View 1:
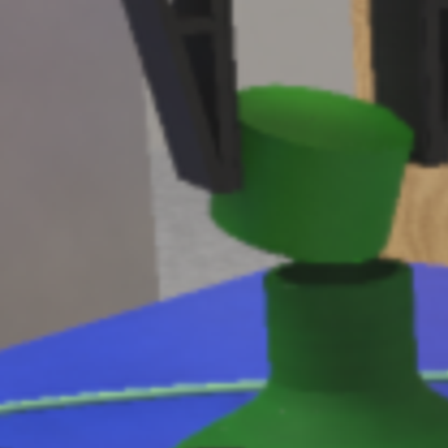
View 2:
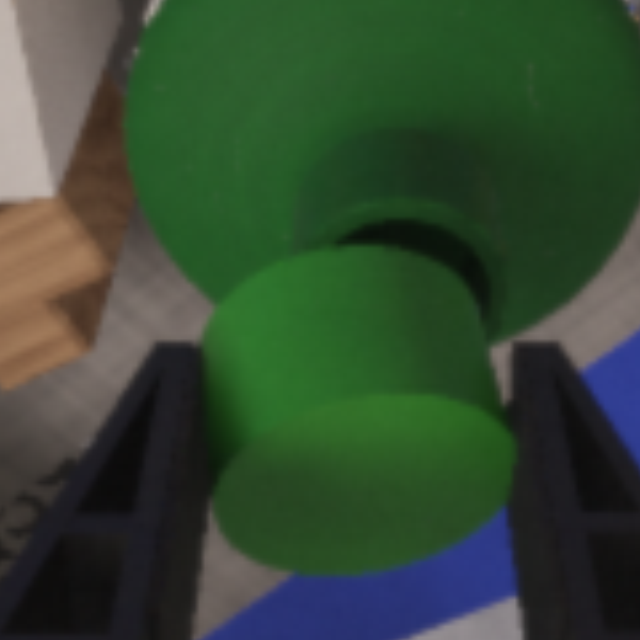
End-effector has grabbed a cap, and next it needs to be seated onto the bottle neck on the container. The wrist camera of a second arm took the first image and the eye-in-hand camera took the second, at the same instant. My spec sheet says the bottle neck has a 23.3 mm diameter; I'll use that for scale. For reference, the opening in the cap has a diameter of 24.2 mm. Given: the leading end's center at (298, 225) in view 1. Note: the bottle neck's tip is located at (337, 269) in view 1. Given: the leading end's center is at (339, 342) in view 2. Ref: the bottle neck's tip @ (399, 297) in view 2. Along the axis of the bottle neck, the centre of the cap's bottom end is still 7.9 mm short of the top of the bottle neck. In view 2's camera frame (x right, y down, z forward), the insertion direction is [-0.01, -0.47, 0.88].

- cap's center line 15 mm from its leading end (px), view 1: (316, 134)
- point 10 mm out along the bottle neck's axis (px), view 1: (334, 206)
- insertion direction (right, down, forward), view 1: [0.08, 0.98, 0.19]
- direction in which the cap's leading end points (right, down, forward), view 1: [-0.15, 0.91, 0.39]
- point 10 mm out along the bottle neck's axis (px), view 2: (402, 353)
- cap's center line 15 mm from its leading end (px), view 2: (363, 466)
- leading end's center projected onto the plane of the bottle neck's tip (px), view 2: (340, 298)
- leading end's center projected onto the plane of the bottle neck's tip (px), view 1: (301, 275)
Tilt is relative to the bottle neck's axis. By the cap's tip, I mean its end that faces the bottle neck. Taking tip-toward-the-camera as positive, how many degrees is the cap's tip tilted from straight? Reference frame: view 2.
16 degrees
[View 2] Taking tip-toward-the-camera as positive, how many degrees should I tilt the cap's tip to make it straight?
-16 degrees
